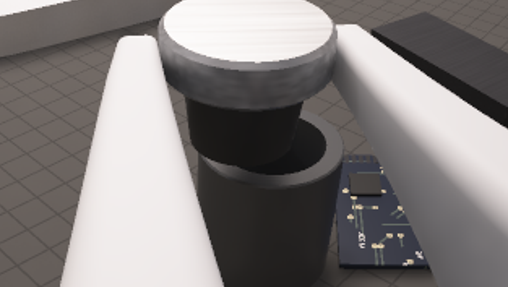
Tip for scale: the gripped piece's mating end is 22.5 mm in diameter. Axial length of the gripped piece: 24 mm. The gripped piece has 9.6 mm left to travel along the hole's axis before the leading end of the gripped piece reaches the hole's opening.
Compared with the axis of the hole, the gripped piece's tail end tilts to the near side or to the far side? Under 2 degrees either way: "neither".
neither
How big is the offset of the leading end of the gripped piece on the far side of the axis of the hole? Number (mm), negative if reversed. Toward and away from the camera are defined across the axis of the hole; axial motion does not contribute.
-13
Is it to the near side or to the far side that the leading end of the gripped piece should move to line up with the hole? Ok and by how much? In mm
Far side, 13 mm
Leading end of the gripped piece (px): (241, 136)
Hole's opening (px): (271, 142)
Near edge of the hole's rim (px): (270, 175)
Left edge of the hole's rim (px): (217, 139)
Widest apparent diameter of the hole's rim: 109 px
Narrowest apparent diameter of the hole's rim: 62 px
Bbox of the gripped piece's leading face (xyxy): [190, 108, 292, 166]
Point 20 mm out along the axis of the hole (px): (278, 58)
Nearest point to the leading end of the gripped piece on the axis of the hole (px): (275, 103)
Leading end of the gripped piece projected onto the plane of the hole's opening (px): (238, 176)
